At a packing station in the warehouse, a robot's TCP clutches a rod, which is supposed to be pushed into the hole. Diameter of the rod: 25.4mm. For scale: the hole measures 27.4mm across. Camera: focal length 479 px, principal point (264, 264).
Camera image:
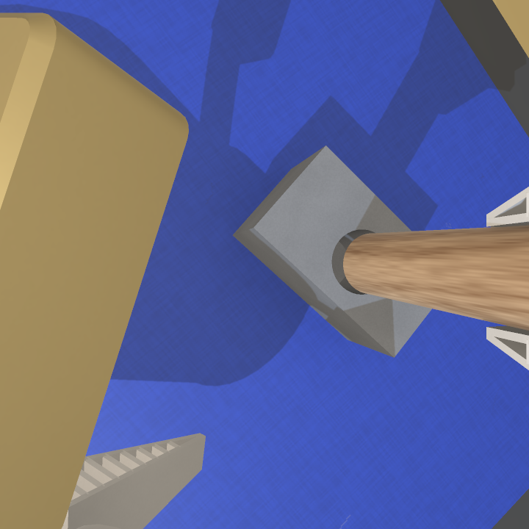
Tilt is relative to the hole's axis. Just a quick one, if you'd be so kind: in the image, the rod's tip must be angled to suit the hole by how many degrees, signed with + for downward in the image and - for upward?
+2°
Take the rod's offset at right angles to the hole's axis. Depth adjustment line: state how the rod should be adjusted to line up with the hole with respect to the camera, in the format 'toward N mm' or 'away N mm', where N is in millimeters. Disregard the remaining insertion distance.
toward 3 mm
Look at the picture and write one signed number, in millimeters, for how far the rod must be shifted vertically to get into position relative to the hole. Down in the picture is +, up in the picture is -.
-1 mm
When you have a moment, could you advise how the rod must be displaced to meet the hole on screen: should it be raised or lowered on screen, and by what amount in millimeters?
Raised, 1 mm
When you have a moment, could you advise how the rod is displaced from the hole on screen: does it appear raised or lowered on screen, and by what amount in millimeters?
Lowered, 1 mm
